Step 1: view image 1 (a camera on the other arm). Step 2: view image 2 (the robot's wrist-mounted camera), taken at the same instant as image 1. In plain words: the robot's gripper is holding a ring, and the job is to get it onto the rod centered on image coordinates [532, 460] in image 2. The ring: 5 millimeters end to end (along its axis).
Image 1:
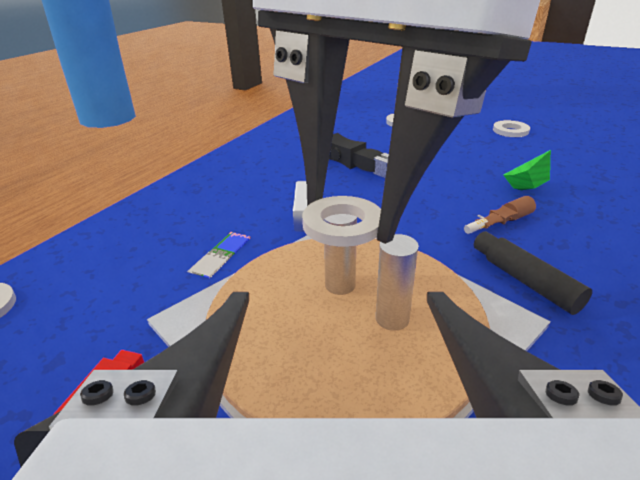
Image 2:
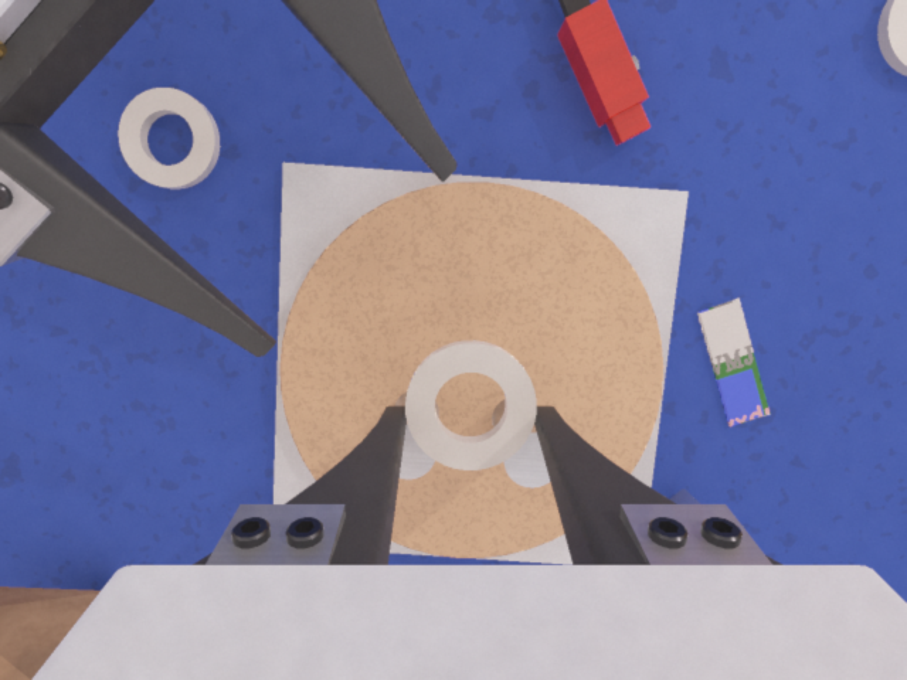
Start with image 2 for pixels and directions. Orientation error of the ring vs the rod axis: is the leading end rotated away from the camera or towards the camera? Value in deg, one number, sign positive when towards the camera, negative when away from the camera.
+1
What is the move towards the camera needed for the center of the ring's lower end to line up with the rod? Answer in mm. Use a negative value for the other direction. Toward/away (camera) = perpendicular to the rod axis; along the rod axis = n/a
-23.9
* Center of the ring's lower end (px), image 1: [342, 225]
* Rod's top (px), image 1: [340, 214]
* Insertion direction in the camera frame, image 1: [0.03, 0.83, 0.56]
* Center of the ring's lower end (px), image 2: [470, 402]
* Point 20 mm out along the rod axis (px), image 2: [545, 489]
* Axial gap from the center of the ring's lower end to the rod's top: 10.9 mm
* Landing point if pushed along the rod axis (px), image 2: [468, 392]
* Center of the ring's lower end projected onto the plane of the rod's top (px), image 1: [342, 247]
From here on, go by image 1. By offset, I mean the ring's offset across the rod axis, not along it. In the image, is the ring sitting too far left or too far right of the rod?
Right
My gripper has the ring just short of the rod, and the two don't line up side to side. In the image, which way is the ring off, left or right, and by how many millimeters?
Right, 1.1 mm
